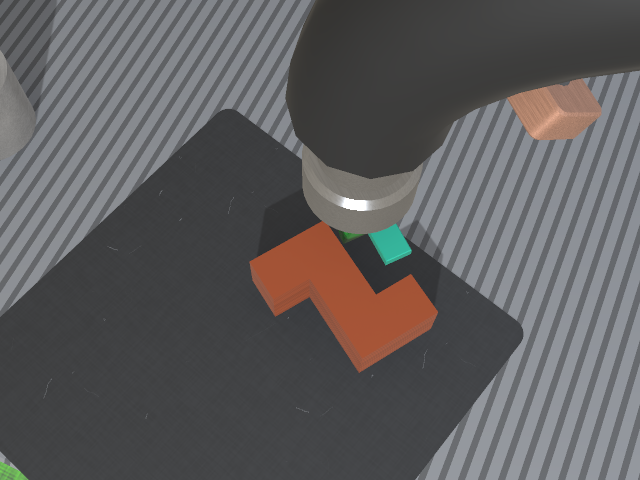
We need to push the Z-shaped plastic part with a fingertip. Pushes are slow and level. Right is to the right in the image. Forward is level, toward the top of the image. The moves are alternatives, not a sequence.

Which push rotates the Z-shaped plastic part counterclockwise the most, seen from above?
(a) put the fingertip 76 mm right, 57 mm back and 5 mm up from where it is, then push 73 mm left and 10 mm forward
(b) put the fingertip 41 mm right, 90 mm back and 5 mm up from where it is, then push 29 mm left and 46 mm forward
(b)

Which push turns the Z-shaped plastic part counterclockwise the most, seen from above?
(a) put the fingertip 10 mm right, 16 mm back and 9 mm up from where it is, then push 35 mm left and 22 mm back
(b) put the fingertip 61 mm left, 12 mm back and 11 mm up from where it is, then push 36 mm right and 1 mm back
(a)

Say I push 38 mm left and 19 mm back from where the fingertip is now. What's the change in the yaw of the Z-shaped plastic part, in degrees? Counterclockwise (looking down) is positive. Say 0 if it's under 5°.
34
